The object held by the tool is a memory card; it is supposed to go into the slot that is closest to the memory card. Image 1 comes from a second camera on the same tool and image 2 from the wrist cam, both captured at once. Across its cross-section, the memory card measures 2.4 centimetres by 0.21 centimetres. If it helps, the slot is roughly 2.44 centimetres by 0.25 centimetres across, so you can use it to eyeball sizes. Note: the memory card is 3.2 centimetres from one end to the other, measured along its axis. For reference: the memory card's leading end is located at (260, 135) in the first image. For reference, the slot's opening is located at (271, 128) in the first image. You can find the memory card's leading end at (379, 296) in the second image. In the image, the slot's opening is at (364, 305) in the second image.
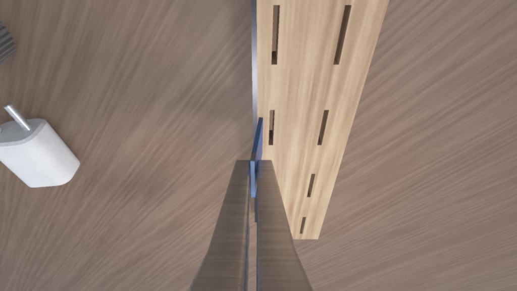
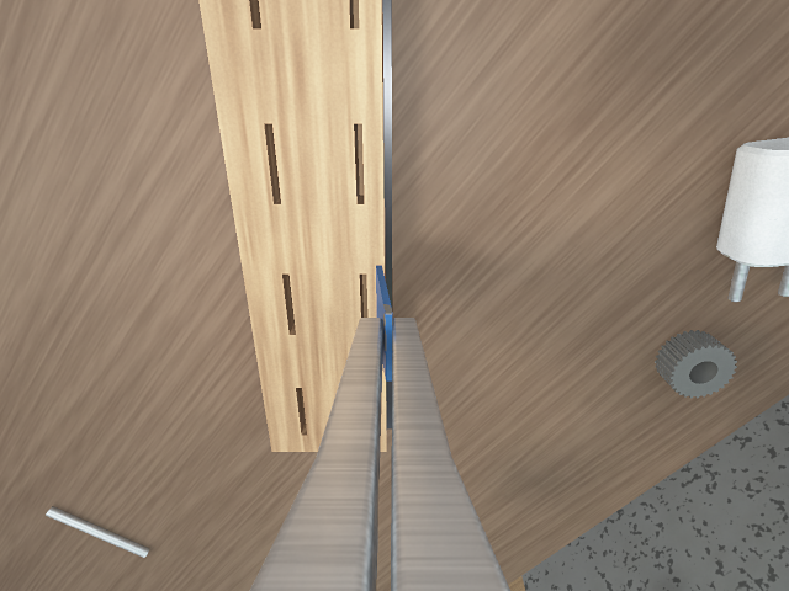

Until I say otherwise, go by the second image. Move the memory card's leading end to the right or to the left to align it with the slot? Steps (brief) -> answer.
Leading end at (379, 296), slot at (364, 305)
Gap along the axis ≈ 0.9 mm
Pushed straight in, it lands at (379, 294)
Its miss has a component of 14.1 px to the right
Scale that way ≈ 2.81 px/mm
Offset = 14.1 / 2.81 = 5.0 mm
=> left
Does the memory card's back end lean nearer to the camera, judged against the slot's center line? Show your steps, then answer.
If it were straight, the memory card would be seen about 26° from end-on
It's seen about 29° from end-on
Its back end leans 29 - 26 = 3° further from the camera, so its leading end points nearer to the camera
=> no
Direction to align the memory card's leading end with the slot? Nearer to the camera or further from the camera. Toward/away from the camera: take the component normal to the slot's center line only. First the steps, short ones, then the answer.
The second image: leading end at (379, 296), slot at (364, 305)
The first image: leading end at (260, 135), slot at (271, 128)
Let g be the gap along the axis, d the offset away from the second image's camera, and s the offset to the right in the second image
s ≈ 5.0 mm
In the second image it looks -3.9 mm out along the axis: 0.46 g + 0.89 d - 0.03 s = -3.9
In the first image it looks 3.4 mm out along the axis: 0.65 g - 0.74 d - 0.14 s = 3.4
Solving: g = 1.0 mm, d = -4.7 mm
=> further
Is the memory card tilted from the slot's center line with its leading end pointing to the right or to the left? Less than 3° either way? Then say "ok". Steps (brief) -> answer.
Leading end at (379, 296)
30 mm back along its center line: (388, 345)
If it were straight, that would be at (376, 340)
The difference has a component of 12.9 px to the right
At about 3.42 px/mm, that's 12.9 / 3.42 = 3.8 mm
Its back end leans asin(3.8 / 30) = 7° that way, so its leading end points to the left
=> left
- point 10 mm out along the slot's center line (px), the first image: (272, 141)
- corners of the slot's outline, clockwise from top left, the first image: (269, 109), (274, 109), (273, 145), (268, 145)
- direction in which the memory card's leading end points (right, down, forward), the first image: [0.12, -0.65, 0.75]
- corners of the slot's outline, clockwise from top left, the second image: (359, 274), (366, 274), (368, 334), (361, 334)
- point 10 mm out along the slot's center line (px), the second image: (362, 318)
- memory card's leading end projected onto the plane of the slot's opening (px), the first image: (260, 134)
